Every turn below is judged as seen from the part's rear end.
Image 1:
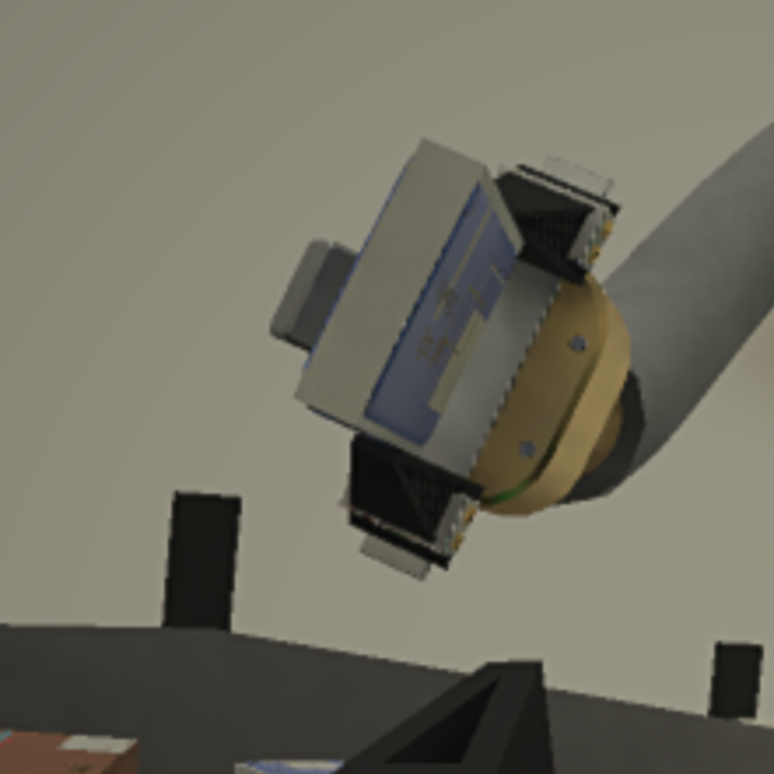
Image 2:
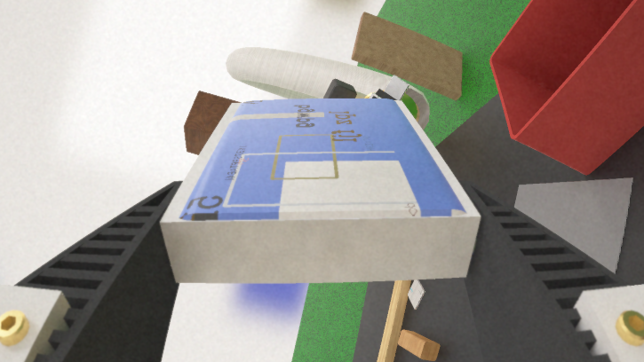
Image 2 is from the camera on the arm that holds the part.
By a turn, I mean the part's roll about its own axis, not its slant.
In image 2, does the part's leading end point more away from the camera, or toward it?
Away
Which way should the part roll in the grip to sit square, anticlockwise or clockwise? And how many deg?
0°
